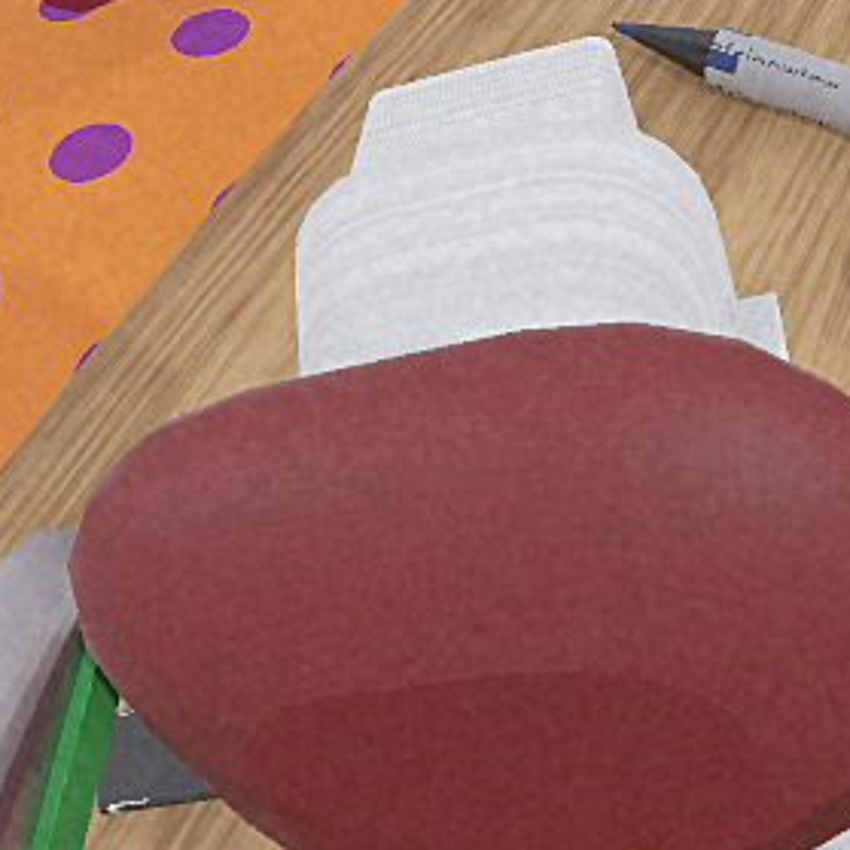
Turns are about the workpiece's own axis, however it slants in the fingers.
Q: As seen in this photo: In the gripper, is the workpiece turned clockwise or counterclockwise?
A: counterclockwise

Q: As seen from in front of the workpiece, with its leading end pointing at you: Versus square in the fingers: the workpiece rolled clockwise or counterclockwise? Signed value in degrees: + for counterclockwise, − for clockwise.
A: -17.3
